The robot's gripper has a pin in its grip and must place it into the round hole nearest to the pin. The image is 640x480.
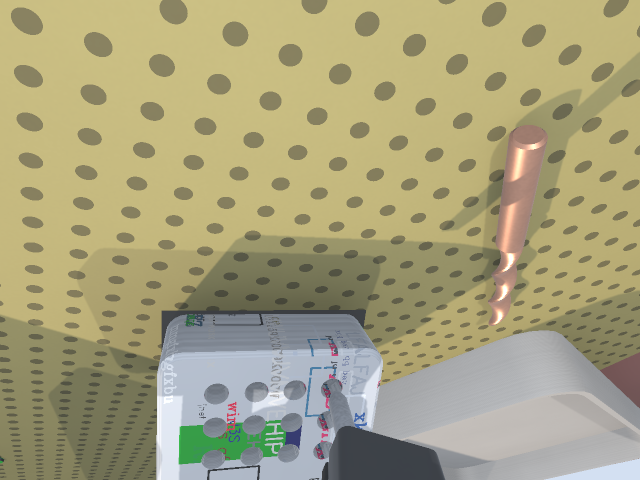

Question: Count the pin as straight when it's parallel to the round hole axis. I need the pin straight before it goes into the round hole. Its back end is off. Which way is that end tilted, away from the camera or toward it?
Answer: Toward the camera.

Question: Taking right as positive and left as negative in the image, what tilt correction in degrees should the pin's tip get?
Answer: -4°
